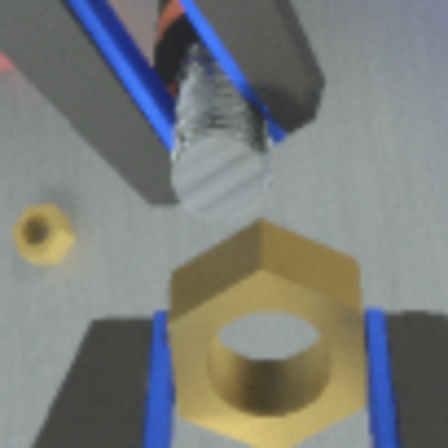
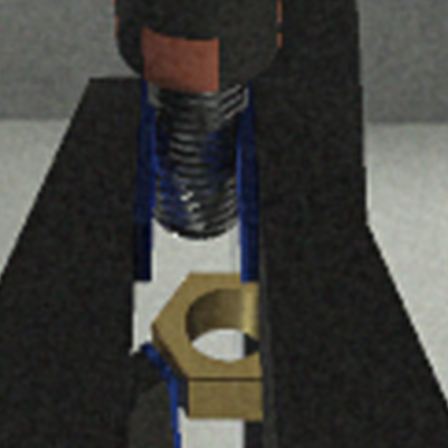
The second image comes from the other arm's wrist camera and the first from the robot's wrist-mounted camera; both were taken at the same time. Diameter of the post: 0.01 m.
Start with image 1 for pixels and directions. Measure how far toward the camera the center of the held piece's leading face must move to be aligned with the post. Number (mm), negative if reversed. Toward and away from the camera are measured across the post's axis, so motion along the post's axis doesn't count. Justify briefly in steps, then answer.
Image 1: leading end at [268, 309], post at [220, 178]
Image 2: leading end at [228, 323], post at [196, 207]
Let g be the gap along the axis, d the offset away from image 1's camera, and s the offset to the right in image 1
s ≈ 4.5 mm
In image 1 it looks 11.0 mm out along the axis: 0.48 g + 0.88 d - 0.02 s = 11.0
In image 2 it looks 13.8 mm out along the axis: 0.65 g - 0.62 d - 0.43 s = 13.8
Solving: g = 23.8 mm, d = -0.4 mm
Answer: -0.4
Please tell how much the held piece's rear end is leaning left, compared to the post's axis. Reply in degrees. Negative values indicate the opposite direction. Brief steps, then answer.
Leading end at [268, 309]
10 mm back along its center line: [269, 376]
If it were straight, that would be at [269, 376]
The difference has a component of 0.0 px right
At about 12.17 px/mm, that's 0.0 / 12.17 = 0.0 mm
Its rear end leans asin(0.0 / 10) = 0° that way
Answer: 0
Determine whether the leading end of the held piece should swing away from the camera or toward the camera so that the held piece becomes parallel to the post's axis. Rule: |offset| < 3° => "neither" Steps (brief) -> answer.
Leading end at [268, 309]
10 mm back along its center line: [269, 376]
If it were straight, that would be at [269, 376]
The difference has a component of 0.0 px away from the camera
At about 10.09 px/mm, that's 0.0 / 10.09 = 0.0 mm
Its rear end leans asin(0.0 / 10) = 0° that way
Answer: neither
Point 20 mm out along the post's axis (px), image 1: [217, 288]
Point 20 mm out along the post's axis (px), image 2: [196, 319]
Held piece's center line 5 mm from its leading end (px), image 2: [227, 347]
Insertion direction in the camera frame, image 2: [0.00, -0.69, -0.72]
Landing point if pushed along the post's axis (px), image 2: [232, 190]
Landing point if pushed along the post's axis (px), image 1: [265, 176]
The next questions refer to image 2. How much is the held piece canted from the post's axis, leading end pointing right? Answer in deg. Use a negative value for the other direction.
0
